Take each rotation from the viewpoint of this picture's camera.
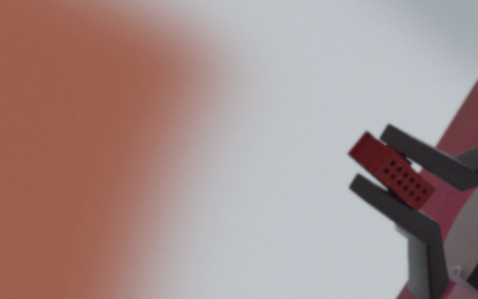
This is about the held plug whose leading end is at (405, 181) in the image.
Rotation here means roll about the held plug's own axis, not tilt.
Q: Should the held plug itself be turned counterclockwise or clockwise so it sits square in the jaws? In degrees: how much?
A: 8.7° counterclockwise
